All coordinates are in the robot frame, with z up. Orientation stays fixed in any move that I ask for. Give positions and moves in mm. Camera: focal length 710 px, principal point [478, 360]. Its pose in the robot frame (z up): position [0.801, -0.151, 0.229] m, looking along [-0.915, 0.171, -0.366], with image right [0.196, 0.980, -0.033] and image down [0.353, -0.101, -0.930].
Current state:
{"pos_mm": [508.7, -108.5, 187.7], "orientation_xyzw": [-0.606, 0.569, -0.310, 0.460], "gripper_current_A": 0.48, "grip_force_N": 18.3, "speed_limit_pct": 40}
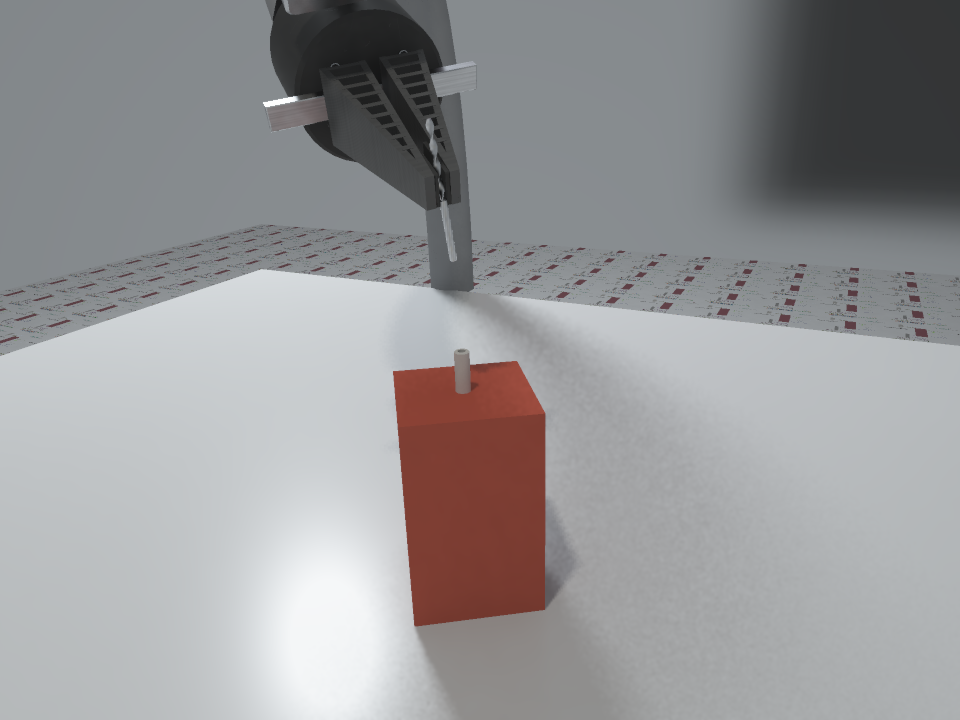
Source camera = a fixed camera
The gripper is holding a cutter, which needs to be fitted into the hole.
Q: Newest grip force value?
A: 18.3 N
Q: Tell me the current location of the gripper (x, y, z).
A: [508.7, -108.5, 187.7]
